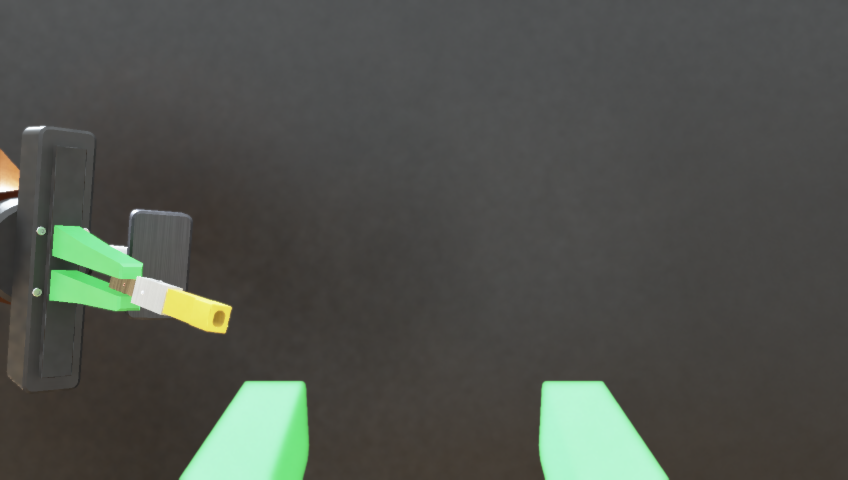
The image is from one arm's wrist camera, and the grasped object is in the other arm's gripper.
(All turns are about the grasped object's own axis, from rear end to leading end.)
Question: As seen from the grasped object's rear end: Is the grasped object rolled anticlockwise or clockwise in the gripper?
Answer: Anticlockwise
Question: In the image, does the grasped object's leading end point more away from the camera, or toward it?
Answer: Toward
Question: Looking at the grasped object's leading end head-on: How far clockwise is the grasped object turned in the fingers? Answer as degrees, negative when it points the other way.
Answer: 9.5
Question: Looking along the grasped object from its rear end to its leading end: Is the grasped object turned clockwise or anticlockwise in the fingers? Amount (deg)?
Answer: 9.5° anticlockwise
